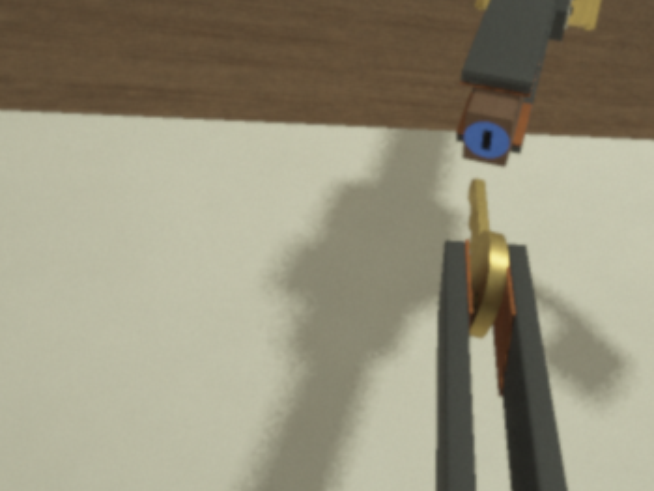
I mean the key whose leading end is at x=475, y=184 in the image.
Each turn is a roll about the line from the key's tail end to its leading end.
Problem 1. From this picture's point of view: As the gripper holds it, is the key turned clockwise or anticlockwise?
Clockwise

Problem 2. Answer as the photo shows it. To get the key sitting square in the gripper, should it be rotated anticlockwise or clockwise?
Anticlockwise
